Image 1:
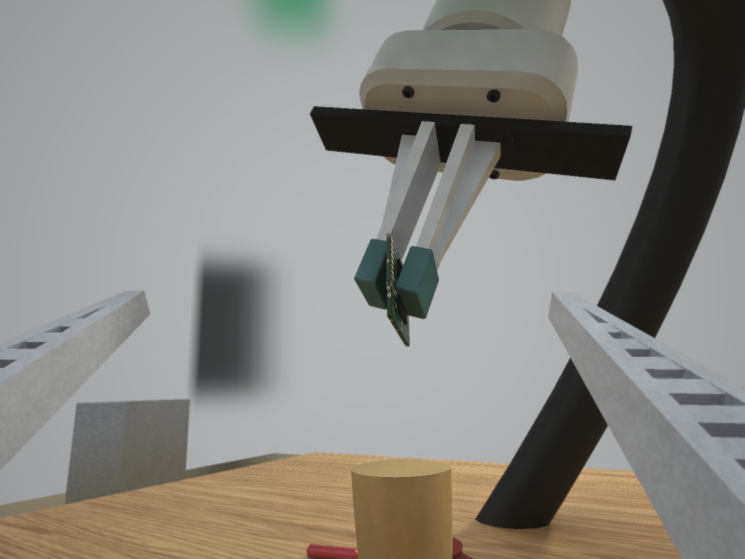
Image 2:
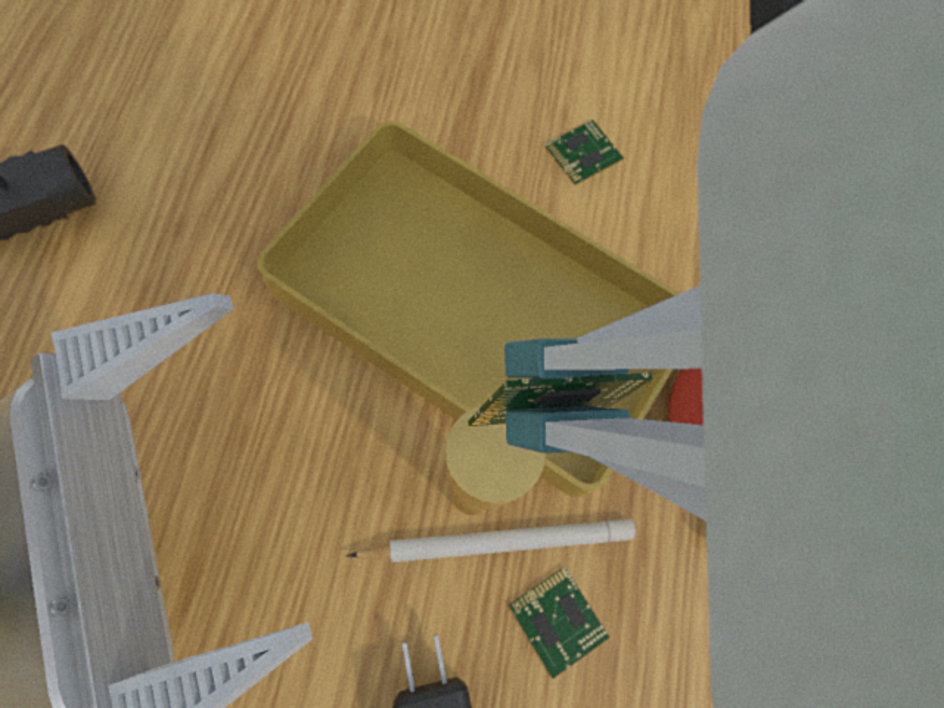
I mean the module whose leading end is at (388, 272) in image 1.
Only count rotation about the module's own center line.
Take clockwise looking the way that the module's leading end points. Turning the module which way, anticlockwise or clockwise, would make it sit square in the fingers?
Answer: anticlockwise
